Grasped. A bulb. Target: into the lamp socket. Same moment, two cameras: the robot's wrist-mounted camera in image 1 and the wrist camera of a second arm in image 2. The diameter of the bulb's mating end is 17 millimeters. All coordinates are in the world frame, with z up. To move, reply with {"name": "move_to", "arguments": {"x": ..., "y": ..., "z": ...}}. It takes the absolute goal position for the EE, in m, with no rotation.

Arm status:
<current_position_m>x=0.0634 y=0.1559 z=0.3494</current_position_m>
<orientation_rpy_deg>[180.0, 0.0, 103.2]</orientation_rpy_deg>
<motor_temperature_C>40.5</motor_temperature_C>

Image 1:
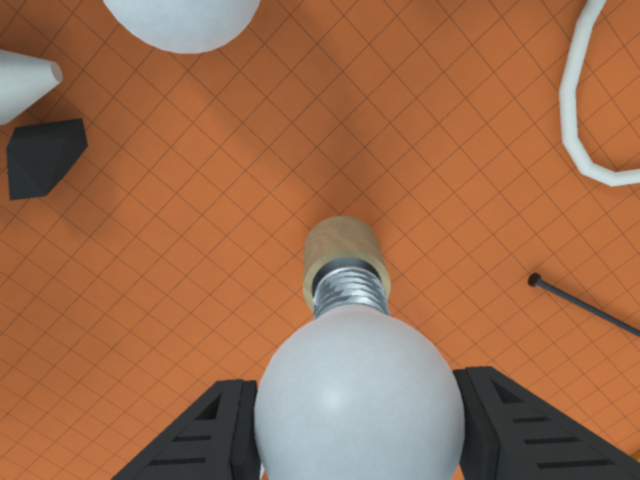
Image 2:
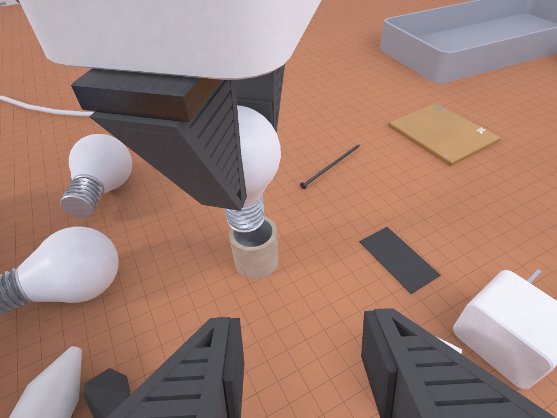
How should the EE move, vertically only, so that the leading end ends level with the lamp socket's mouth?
{"name": "move_to", "arguments": {"x": 0.0634, "y": 0.1559, "z": 0.3415}}
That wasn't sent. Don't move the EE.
{"name": "move_to", "arguments": {"x": 0.0634, "y": 0.1559, "z": 0.3494}}
